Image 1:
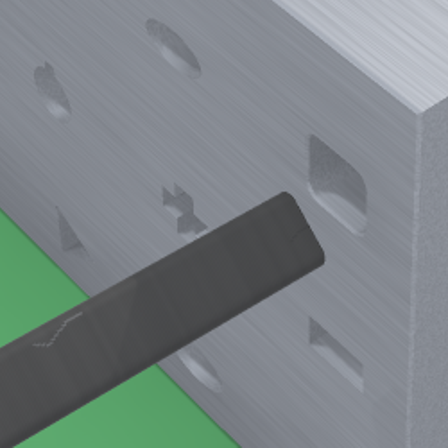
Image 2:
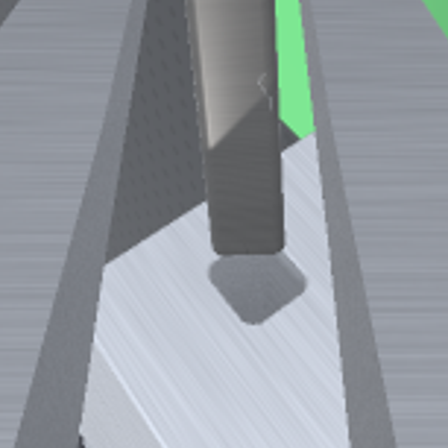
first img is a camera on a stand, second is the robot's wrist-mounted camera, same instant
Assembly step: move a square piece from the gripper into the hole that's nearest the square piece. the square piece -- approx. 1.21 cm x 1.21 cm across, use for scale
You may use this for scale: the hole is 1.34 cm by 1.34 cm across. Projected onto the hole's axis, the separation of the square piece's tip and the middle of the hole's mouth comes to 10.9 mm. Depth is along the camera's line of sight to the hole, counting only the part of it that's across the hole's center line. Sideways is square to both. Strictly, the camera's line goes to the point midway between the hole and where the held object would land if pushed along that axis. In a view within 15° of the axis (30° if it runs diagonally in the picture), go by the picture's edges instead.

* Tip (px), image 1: [292, 233]
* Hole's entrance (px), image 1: [335, 185]
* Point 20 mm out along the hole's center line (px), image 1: [230, 251]
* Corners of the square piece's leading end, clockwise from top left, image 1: [256, 207], [289, 187], [330, 261], [295, 279]
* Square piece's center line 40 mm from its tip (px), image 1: [63, 364]
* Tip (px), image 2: [248, 222]
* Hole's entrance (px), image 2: [257, 275]
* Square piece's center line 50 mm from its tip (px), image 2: [232, 14]
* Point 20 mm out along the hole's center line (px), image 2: [258, 201]
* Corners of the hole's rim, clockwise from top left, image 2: [202, 268], [264, 227], [312, 283], [250, 329]
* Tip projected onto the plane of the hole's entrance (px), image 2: [247, 261]
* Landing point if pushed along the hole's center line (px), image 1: [348, 198]
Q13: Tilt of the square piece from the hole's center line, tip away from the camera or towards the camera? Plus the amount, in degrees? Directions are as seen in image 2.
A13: Away, 3°
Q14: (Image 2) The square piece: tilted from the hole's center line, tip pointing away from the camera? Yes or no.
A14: Yes
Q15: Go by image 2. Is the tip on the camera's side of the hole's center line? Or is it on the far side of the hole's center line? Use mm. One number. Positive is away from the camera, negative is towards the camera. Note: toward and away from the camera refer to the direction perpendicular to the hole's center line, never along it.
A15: 2.6
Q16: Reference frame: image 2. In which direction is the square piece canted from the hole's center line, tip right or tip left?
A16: Right
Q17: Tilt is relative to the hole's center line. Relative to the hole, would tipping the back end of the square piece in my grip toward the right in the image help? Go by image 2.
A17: Yes
